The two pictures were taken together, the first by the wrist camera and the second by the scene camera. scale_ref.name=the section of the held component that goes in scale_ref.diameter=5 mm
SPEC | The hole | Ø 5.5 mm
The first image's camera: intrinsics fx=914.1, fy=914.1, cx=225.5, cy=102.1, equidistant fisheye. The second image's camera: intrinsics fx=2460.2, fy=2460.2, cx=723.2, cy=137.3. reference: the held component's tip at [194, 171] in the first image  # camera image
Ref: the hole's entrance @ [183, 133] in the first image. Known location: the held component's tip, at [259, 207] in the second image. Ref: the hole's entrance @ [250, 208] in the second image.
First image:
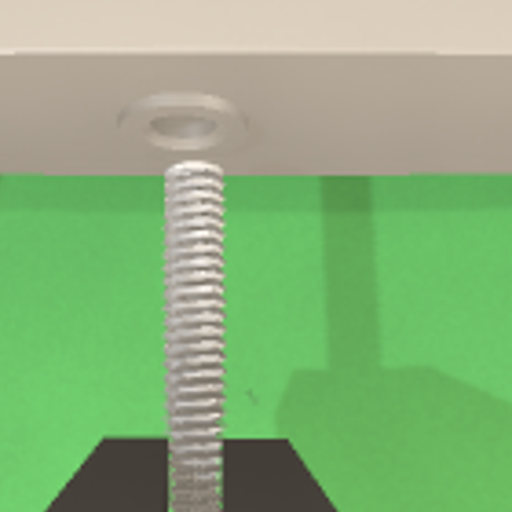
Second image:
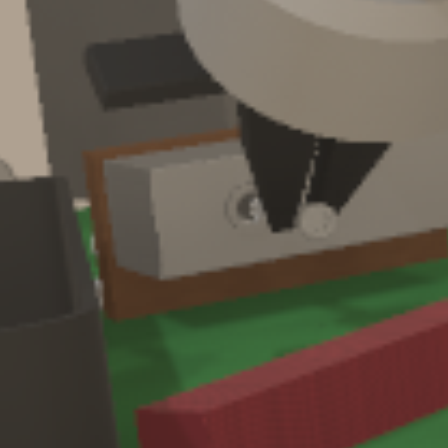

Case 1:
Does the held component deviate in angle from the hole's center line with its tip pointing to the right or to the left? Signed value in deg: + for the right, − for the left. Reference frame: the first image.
-1
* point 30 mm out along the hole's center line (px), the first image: [177, 505]
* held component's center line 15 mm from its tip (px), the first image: [194, 355]
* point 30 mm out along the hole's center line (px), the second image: [297, 218]
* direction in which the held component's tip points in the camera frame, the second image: [-0.52, -0.06, 0.85]
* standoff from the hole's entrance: 3.5 mm
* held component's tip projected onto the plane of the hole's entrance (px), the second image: [254, 206]
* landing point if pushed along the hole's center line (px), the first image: [194, 132]

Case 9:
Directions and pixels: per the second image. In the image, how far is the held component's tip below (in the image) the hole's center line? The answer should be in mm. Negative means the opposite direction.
-0.5

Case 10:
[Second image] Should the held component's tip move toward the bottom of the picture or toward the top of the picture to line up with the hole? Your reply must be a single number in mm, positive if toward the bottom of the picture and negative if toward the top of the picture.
0.5
